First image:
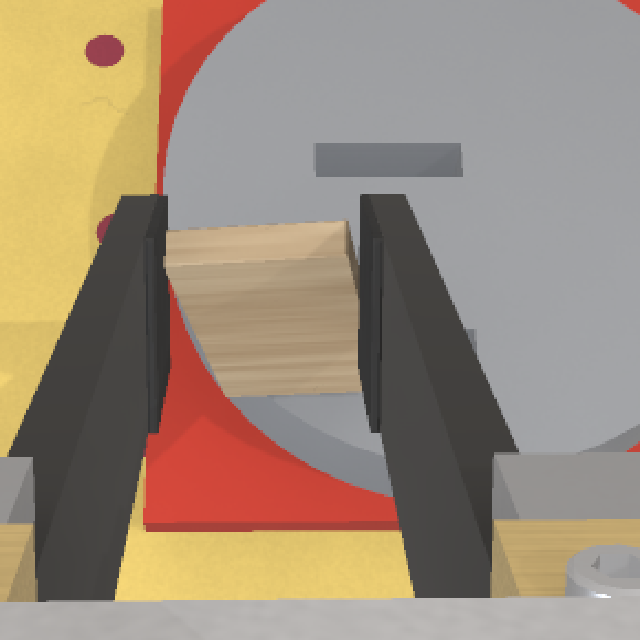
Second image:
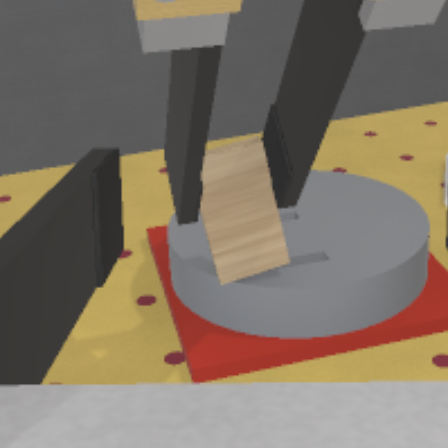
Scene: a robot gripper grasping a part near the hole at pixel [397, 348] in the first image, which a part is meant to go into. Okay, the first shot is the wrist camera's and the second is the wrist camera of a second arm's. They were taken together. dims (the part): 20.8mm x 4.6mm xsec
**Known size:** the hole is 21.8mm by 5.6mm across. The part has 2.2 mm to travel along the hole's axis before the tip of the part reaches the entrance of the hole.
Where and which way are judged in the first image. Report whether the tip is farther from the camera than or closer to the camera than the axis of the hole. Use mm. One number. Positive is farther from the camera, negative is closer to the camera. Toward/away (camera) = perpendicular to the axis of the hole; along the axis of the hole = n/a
-7.6
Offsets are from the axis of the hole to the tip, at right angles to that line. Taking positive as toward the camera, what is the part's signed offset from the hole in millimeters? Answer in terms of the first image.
+7.6 mm
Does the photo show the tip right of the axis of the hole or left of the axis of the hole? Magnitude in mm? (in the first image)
Left, 12.1 mm
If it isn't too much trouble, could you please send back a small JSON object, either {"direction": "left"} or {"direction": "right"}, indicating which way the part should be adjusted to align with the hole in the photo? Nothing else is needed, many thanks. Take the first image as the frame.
{"direction": "right"}
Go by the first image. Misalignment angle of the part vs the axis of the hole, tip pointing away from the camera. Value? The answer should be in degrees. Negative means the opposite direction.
-1
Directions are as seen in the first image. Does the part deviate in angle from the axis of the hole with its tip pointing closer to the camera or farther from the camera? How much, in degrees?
Closer, 1°
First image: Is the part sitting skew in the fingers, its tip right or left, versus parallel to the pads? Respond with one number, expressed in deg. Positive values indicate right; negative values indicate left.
9
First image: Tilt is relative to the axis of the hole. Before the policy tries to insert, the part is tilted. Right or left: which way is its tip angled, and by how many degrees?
Right, 10 degrees
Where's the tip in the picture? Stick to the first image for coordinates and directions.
(302, 378)
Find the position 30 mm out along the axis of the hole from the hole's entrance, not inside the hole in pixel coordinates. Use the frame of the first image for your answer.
(420, 253)
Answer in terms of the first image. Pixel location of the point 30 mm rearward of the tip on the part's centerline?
(267, 277)
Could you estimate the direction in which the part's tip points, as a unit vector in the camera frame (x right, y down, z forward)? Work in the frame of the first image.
[0.14, 0.50, 0.86]
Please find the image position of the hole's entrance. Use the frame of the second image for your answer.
(292, 261)
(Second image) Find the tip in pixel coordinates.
(254, 270)
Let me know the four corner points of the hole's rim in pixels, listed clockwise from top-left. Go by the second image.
(255, 263), (324, 251), (330, 259), (259, 272)
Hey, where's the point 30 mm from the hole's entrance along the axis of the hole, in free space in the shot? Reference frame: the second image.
(290, 168)
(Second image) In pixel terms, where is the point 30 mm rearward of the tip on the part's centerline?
(230, 177)
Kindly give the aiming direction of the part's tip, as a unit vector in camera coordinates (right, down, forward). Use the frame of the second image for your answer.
[0.19, 0.91, 0.37]
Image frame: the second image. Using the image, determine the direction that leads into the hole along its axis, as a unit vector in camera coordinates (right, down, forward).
[0.01, 0.93, 0.37]
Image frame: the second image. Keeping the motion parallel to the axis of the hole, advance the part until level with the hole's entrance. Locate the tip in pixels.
(254, 277)
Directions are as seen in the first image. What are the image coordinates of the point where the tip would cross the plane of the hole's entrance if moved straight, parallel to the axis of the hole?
(302, 384)
